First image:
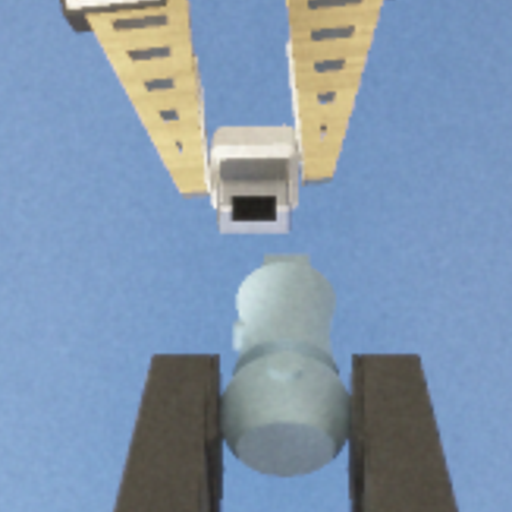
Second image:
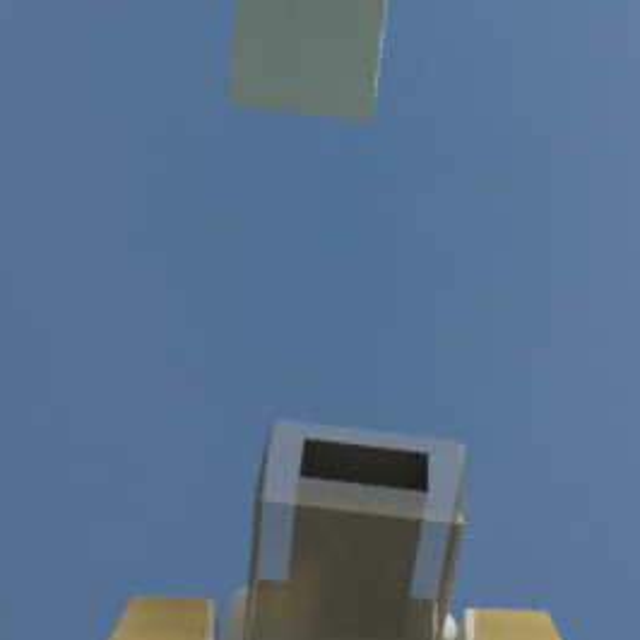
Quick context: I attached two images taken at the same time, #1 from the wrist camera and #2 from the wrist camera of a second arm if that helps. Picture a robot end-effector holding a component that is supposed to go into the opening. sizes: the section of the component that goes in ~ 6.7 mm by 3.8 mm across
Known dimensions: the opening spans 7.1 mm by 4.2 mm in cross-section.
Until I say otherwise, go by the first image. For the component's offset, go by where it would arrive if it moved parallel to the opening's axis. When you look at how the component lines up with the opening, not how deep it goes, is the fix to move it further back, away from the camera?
No

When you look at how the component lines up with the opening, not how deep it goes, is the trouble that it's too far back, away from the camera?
Yes

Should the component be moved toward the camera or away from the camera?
toward the camera

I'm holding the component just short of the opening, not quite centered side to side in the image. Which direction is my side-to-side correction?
Leftward.

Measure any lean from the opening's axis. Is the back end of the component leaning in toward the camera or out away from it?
away

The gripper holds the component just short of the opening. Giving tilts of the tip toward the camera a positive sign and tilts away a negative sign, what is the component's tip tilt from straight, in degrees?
+5.3°

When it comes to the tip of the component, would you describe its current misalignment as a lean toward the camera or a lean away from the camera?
Toward
